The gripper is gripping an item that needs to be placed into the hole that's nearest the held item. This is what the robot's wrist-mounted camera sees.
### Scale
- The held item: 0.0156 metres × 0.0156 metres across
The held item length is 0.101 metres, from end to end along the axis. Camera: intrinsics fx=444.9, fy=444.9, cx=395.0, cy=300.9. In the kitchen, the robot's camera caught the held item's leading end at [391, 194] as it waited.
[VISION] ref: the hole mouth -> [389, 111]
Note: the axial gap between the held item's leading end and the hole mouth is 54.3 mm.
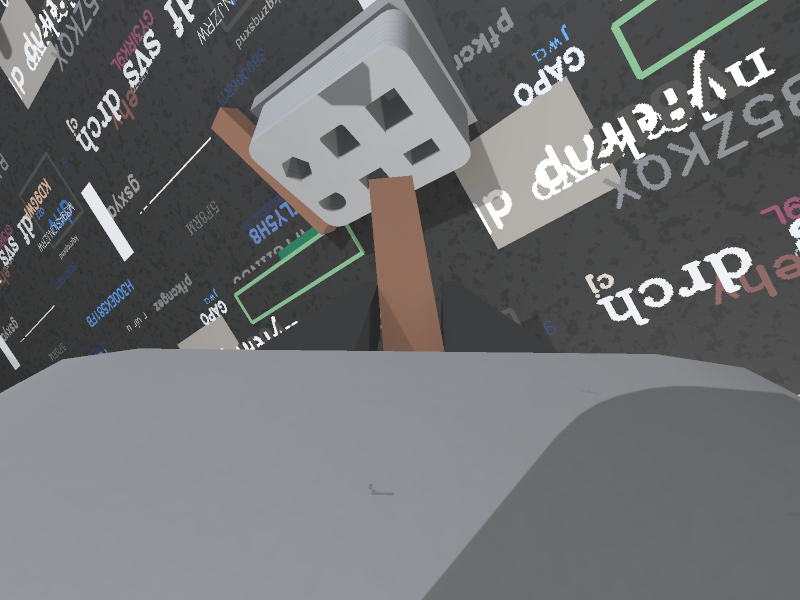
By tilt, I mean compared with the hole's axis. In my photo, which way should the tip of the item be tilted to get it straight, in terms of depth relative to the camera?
Toward the camera
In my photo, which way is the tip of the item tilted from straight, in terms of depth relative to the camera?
Away from the camera
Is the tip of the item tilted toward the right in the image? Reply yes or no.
no
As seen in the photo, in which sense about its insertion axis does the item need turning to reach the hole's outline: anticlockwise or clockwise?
anticlockwise
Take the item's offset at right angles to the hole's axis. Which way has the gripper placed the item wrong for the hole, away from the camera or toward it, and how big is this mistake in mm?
Toward the camera, 2 mm.
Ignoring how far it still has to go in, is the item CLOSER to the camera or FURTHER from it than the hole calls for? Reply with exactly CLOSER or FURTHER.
CLOSER
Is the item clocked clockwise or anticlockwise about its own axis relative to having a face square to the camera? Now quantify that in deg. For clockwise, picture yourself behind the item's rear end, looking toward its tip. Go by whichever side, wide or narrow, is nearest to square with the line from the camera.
Clockwise, 3 degrees
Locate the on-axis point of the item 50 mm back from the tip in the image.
[405, 302]
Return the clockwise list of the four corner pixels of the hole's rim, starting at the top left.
[364, 106], [394, 87], [414, 115], [386, 133]
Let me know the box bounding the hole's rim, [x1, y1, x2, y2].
[364, 87, 414, 133]
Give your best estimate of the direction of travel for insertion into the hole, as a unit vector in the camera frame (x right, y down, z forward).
[0.03, -0.83, 0.56]
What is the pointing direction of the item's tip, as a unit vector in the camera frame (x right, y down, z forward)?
[-0.09, -0.79, 0.60]
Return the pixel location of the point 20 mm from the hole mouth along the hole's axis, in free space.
[387, 140]
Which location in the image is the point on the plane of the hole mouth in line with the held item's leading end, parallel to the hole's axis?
[396, 108]
